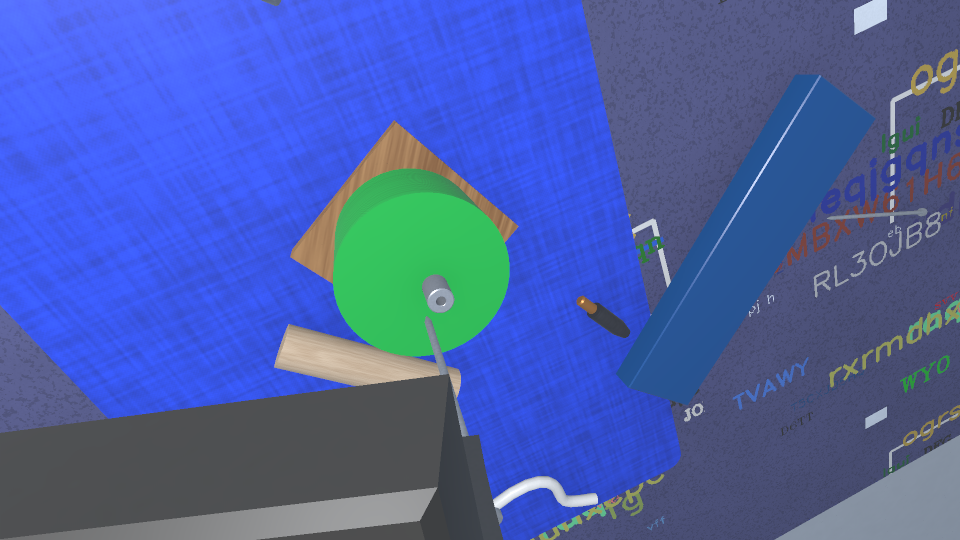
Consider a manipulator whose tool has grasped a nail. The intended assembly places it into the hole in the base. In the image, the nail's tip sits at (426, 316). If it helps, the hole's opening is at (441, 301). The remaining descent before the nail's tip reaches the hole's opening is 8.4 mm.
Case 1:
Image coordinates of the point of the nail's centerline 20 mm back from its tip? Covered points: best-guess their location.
(438, 355)

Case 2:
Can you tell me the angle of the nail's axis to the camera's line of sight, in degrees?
33

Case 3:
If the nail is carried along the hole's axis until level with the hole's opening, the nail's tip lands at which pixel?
(422, 304)

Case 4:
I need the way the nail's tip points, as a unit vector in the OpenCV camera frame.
[-0.26, -0.44, 0.86]

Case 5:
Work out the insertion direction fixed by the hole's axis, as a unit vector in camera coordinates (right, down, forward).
[-0.25, -0.37, 0.89]

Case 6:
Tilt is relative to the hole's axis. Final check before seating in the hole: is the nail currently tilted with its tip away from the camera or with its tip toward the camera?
It is tilted with its tip 5° toward the camera.

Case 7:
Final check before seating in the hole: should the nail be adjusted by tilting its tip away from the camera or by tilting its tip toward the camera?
It should be adjusted by tilting its tip 5° away from the camera.
